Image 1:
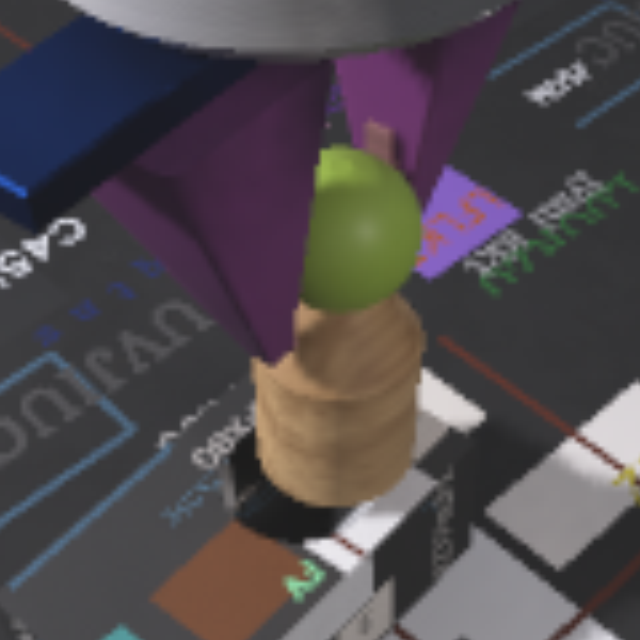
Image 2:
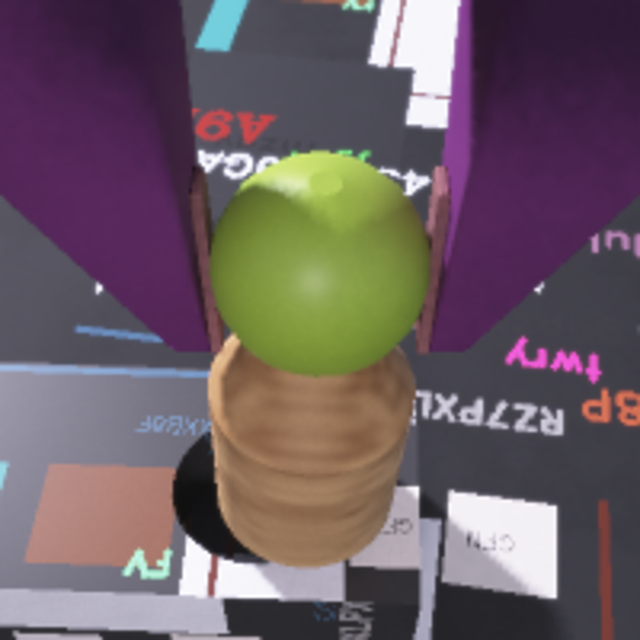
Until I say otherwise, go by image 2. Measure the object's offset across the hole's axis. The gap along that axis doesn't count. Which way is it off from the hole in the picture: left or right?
Right
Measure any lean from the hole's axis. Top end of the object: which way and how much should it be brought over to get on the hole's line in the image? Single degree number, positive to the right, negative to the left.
-2°
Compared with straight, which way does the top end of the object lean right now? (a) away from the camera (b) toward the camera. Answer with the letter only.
b
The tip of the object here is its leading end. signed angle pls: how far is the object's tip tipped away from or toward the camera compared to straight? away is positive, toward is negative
+2°
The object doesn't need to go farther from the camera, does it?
Yes, it does.
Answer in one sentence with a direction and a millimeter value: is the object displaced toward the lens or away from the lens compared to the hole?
It is displaced 2.9 mm toward the lens.
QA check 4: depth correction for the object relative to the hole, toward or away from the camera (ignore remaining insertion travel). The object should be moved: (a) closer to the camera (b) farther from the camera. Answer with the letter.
b
